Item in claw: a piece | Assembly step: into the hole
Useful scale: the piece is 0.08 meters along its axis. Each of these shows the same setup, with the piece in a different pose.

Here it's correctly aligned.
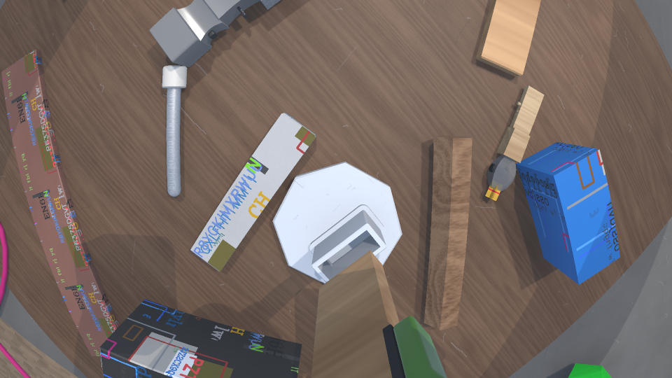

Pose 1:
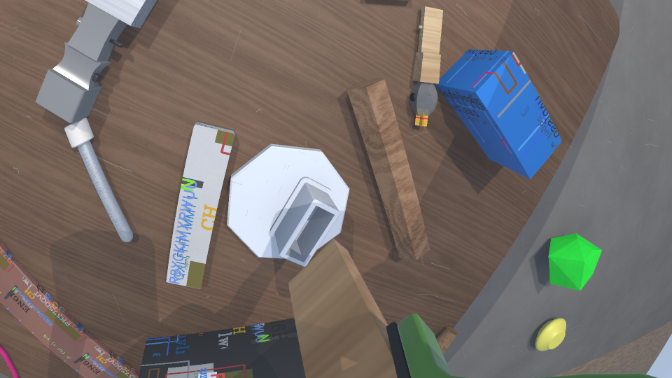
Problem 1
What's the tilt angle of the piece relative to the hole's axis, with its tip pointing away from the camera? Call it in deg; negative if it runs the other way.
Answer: 5
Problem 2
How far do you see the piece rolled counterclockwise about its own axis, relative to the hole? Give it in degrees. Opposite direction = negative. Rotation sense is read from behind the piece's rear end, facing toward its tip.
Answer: -13
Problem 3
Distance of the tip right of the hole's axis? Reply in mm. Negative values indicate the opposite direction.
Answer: -1.6
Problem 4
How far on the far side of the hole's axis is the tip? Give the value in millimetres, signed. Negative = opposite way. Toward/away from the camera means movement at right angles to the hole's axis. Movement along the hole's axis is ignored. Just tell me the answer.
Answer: -1.6
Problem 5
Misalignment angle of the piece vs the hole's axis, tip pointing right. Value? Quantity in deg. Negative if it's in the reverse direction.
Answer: 1
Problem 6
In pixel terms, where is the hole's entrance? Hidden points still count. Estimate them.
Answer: [309, 234]
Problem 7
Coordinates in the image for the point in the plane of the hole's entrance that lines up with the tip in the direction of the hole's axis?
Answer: [304, 233]
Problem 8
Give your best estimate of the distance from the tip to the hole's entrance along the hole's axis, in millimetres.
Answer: 24.7 mm
